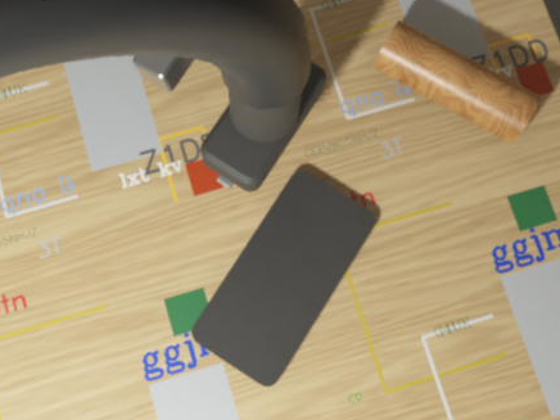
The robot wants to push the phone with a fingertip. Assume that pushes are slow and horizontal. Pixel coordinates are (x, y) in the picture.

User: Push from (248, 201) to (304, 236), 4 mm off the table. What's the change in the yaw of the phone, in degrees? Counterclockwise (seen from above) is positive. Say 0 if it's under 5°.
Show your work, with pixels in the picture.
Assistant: In the picture, it goes mostly right.
The center of mass is at (284, 276).
The push's line passes above the center of mass.
Pushing right, above the center of mass, turns it clockwise.
Answer: -20
